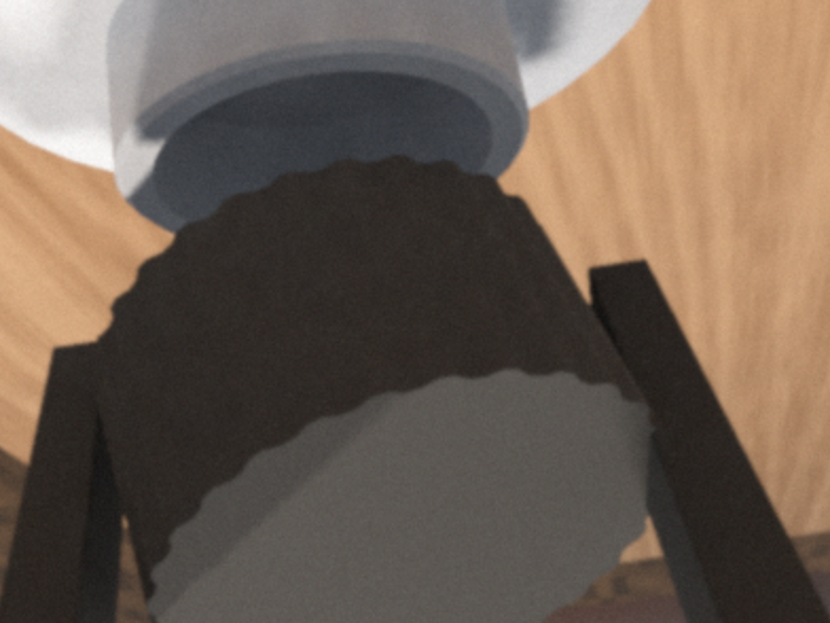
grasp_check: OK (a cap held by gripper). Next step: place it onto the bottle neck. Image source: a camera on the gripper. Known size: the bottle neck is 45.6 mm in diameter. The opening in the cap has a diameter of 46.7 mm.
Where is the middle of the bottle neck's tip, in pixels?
[321, 164]
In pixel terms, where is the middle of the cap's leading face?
[326, 335]
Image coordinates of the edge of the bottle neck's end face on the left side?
[126, 192]
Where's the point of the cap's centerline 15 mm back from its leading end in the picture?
[370, 445]
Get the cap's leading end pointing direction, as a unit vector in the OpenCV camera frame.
[-0.23, -0.66, 0.72]
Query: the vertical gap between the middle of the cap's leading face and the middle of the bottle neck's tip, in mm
17.0
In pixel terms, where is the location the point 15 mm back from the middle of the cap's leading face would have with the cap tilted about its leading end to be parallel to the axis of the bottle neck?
[345, 470]
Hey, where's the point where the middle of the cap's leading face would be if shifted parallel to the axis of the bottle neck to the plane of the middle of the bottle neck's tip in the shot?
[307, 197]
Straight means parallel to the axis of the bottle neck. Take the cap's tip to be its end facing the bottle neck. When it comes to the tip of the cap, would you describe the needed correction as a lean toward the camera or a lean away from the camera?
Toward
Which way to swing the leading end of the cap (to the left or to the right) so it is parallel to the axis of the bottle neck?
Right
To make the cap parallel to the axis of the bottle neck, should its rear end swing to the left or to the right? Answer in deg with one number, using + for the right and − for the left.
-11
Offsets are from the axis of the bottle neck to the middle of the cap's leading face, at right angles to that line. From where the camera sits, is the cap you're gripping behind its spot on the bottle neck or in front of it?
Behind
